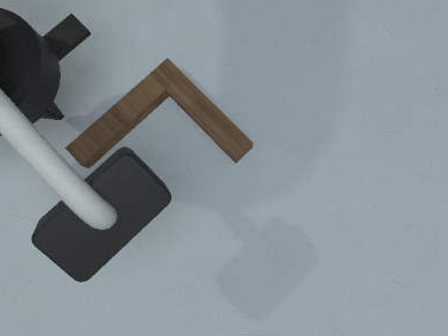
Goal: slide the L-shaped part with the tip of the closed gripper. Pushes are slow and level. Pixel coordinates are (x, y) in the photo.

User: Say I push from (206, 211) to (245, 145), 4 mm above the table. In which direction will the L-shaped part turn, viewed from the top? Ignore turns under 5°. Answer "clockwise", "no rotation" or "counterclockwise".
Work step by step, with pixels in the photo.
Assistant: In the photo, it goes mostly up.
The center of mass is at (163, 115).
The push's line passes right of the center of mass.
Pushing up, right of the center of mass, turns it counterclockwise.
Answer: counterclockwise
